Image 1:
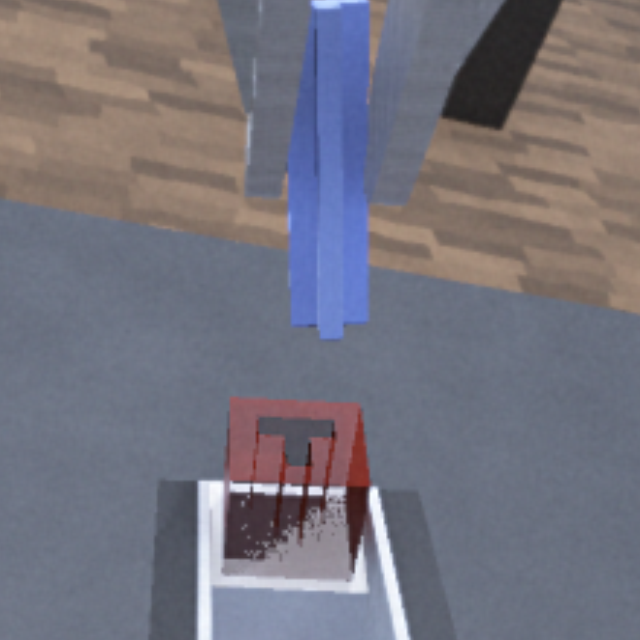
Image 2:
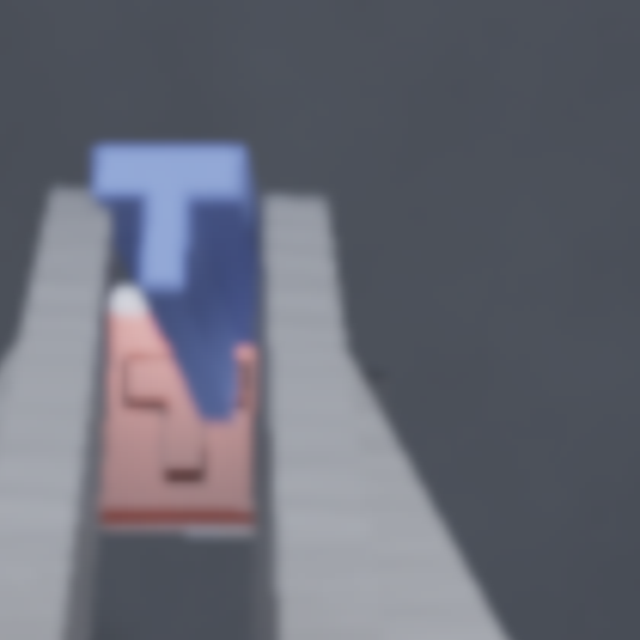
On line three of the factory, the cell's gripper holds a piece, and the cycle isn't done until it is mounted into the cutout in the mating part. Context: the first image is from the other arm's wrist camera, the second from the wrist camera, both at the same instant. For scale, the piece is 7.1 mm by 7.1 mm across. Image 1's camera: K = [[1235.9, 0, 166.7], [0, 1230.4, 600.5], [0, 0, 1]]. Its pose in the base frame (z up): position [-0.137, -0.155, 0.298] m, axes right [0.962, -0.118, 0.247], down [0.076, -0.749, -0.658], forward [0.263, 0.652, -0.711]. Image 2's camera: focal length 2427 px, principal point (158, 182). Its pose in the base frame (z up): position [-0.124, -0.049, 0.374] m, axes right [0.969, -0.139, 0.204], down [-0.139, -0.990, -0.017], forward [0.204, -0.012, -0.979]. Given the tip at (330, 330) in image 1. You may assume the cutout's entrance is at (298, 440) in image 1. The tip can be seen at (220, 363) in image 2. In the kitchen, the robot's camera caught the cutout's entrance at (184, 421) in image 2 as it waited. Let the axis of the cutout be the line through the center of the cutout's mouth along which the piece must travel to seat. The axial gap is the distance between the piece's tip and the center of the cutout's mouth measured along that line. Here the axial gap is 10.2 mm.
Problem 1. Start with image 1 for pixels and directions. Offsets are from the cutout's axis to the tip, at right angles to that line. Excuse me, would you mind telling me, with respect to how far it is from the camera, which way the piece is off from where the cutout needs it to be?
Too far from the camera
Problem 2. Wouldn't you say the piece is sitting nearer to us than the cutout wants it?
No
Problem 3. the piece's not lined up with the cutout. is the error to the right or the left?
to the right
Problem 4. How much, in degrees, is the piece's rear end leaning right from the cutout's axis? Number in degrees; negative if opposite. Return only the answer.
-9
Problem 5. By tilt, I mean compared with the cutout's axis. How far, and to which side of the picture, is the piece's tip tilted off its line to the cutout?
9° to the right
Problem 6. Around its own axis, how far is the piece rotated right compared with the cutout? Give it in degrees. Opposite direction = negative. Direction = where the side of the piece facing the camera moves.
-1
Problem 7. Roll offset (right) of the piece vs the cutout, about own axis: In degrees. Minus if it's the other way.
-1
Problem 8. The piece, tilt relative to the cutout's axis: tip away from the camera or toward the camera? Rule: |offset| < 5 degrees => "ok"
toward
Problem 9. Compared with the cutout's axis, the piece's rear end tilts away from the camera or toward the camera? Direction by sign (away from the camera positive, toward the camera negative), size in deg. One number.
15
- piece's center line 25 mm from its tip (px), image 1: (327, 41)
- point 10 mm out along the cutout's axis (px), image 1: (309, 354)
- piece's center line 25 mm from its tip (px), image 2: (171, 234)
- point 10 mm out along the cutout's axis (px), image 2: (184, 430)
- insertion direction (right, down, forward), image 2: [0.01, 0.05, 1.00]
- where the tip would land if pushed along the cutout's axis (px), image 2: (218, 359)
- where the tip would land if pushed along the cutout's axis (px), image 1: (317, 417)
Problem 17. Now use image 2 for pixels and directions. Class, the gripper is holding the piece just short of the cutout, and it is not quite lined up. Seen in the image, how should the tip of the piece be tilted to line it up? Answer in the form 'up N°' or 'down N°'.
up 16°
